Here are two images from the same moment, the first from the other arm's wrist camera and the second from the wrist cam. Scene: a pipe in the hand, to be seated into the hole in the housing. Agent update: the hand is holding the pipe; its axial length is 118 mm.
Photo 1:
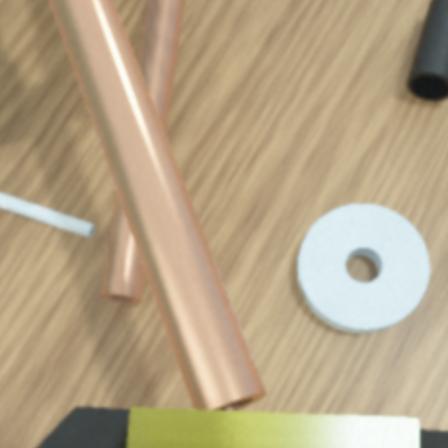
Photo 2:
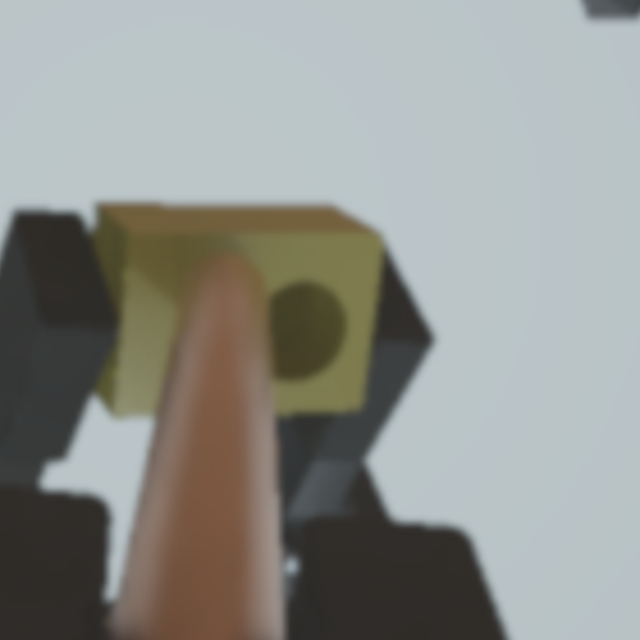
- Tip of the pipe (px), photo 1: [232, 407]
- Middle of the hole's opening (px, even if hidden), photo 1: [318, 422]
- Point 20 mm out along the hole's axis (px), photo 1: [319, 293]
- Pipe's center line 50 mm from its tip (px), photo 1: [136, 148]
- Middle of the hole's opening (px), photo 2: [298, 332]
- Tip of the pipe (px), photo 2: [225, 295]
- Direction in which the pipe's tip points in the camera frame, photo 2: [0.05, -0.19, 0.98]
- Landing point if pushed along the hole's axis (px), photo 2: [218, 290]
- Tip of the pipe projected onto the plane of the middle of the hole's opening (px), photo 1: [232, 422]
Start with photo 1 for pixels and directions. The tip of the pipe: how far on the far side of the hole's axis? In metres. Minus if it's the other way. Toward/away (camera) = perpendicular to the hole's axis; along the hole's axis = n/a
0.0053
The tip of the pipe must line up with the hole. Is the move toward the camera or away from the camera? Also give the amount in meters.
Toward, 0.0053 m
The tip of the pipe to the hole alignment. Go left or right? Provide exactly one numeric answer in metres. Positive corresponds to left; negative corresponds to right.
-0.0132
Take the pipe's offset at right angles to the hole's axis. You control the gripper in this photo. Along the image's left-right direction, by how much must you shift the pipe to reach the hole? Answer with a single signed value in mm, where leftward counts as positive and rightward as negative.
-13.2 mm
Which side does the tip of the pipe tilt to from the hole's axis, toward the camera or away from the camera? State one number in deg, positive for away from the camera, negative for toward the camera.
-2
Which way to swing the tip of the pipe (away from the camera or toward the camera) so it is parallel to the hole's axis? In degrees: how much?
Away, 2°
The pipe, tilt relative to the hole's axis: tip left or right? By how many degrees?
Right, 23°
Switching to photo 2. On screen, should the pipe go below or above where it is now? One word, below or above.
below
